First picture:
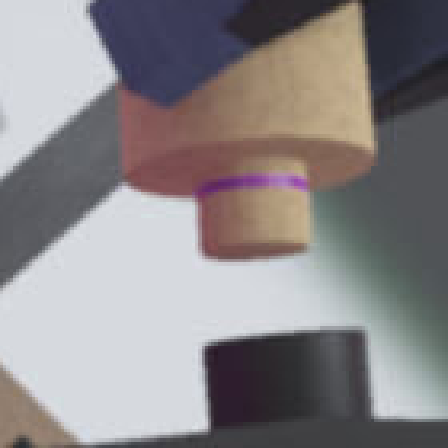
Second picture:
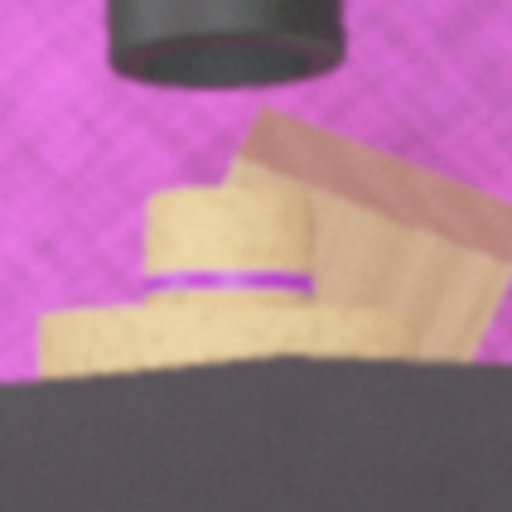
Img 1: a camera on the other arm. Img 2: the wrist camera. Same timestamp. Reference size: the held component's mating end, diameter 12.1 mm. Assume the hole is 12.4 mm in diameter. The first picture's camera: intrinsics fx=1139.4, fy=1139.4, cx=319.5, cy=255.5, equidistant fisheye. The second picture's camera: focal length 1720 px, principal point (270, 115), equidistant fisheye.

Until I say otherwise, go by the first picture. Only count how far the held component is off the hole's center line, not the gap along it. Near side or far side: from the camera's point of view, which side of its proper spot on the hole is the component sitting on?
Far side

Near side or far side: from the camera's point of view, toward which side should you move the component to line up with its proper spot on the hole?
Near side

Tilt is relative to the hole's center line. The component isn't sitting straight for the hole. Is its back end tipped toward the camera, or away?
Away

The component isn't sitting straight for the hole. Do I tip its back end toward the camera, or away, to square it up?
Toward

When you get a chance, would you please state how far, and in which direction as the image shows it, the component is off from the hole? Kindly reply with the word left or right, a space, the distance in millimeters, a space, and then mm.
left 2.0 mm
